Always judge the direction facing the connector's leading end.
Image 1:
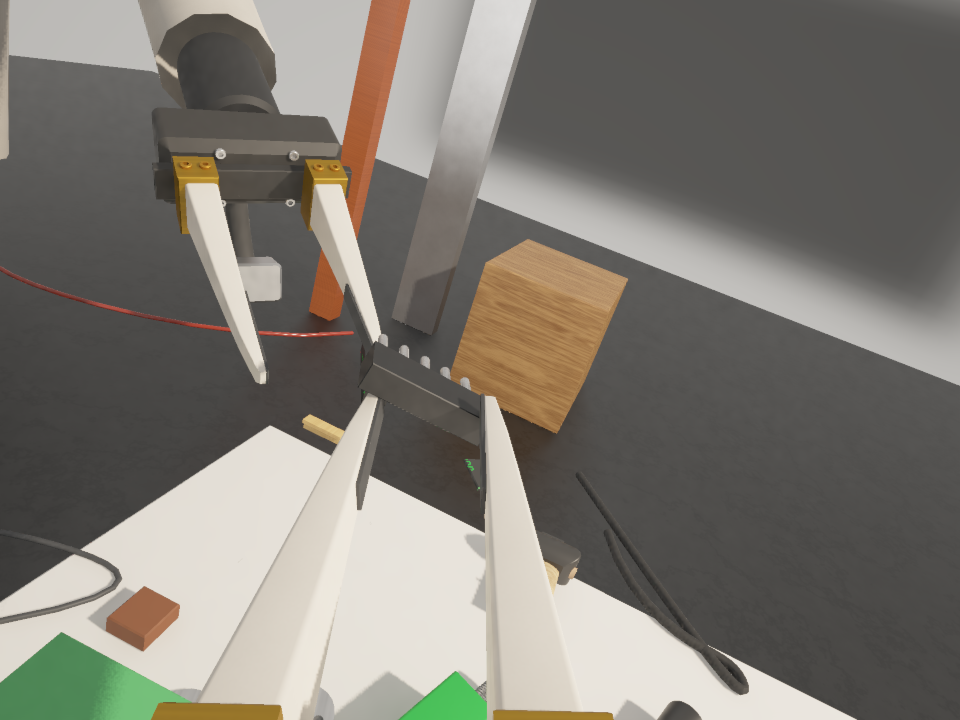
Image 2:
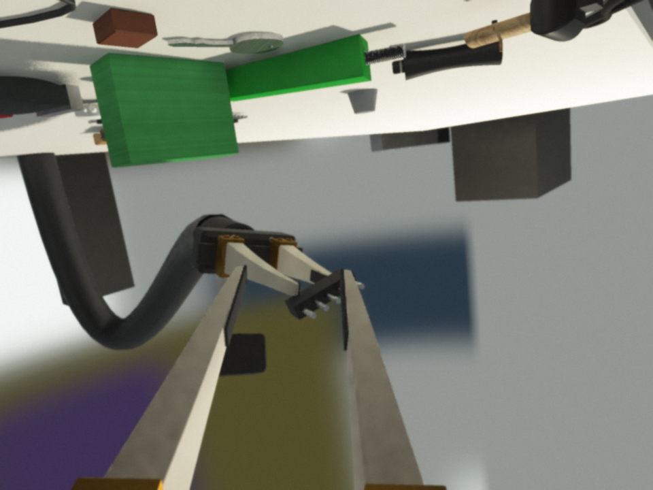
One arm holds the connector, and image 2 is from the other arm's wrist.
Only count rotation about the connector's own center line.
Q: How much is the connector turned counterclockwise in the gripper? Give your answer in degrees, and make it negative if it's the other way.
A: 30
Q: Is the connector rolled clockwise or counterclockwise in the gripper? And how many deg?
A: counterclockwise, 30°
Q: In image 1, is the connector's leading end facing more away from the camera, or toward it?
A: away
